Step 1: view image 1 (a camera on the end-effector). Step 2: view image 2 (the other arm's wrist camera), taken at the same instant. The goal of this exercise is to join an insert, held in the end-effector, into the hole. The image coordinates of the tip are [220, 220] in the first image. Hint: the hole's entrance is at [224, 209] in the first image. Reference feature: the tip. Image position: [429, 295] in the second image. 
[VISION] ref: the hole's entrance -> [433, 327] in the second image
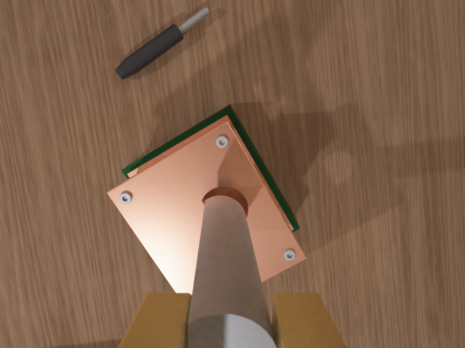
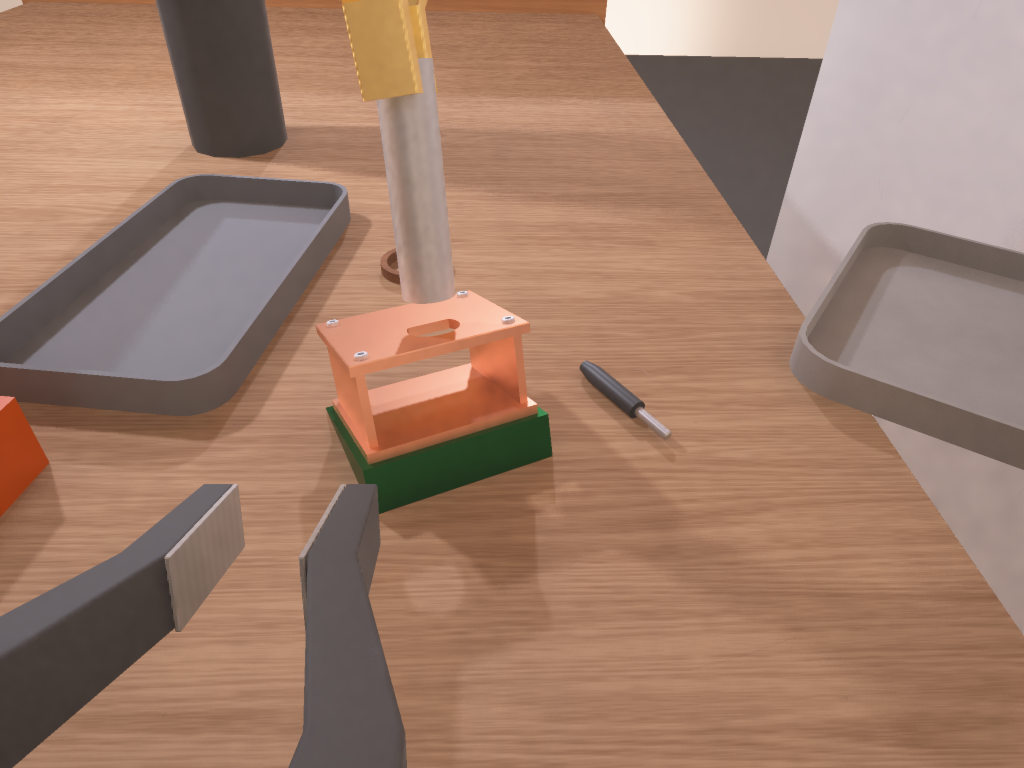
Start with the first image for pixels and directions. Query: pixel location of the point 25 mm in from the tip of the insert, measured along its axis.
[220, 247]

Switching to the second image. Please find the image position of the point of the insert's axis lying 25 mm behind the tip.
[420, 223]

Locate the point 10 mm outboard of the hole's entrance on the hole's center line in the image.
[429, 299]

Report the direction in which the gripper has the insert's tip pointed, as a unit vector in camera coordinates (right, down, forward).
[0.06, 0.91, 0.42]

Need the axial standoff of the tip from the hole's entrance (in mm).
11

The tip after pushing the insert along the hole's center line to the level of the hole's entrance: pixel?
[433, 326]

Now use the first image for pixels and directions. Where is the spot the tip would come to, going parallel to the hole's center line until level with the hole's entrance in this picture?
[220, 210]

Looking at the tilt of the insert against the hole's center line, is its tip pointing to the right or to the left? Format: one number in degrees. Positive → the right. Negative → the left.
-1

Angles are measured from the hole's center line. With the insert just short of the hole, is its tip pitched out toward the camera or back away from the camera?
Back away from the camera

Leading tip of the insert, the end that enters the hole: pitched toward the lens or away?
Away

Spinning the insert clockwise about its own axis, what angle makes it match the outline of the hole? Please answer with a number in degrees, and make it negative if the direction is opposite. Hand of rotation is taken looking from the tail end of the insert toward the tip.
-30

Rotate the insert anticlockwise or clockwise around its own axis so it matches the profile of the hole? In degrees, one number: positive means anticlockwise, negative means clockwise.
30

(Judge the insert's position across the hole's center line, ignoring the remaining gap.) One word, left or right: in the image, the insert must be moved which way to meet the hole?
right

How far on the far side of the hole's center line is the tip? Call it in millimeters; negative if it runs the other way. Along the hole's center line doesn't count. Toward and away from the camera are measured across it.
0

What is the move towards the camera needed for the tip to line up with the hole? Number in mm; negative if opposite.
0
